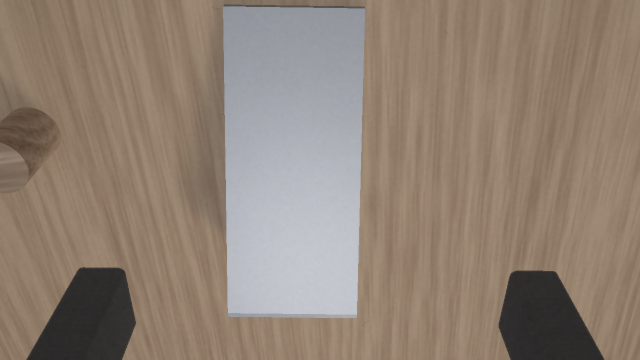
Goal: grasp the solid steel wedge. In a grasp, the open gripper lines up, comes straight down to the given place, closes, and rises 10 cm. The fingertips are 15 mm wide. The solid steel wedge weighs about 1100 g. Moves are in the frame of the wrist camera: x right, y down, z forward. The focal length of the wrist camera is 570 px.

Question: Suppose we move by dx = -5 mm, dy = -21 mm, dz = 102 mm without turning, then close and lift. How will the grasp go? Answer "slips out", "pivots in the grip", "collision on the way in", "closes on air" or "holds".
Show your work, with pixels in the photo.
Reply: Open fingertips: (202, 192) and (409, 194)
Their height above the table: 21 mm
Way in: clear.
The fingers overlap it by 10 mm from their tips.
Width at the pads: 52 mm
Once gripped, the pads press on it head-on.
Weight: about 1100 g
Center of mass: (294, 195), 4 mm horizontally from the middle of where it's gripped
The pads can hold that.
Answer: holds

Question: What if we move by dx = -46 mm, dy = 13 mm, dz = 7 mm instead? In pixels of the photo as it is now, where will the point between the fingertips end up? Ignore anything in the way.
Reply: (124, 346)

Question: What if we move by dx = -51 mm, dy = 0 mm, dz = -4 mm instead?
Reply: (85, 302)

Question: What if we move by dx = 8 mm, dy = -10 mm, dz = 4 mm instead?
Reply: (350, 253)

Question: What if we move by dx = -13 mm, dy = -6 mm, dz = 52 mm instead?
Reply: (277, 245)
